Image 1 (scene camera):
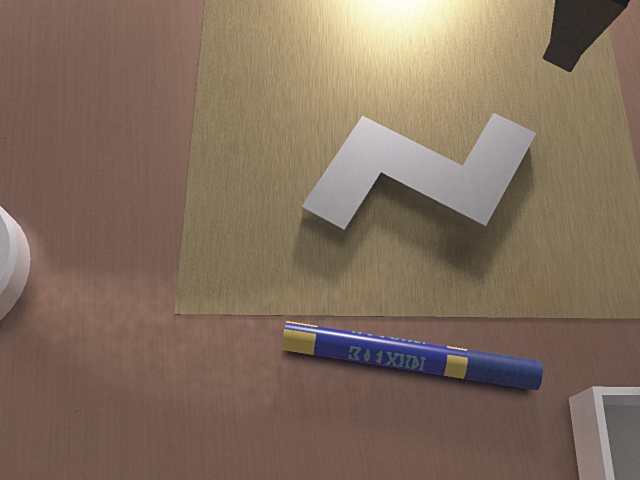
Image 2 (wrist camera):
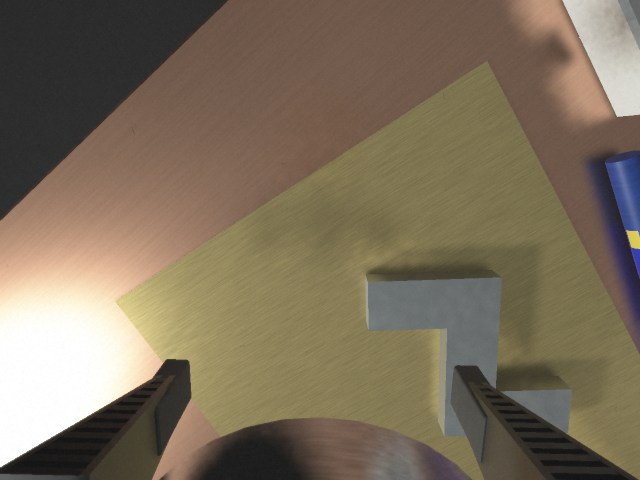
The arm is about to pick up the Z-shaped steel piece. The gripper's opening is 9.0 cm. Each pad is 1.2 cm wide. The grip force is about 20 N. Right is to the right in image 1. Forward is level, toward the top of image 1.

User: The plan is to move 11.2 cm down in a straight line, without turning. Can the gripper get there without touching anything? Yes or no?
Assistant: No
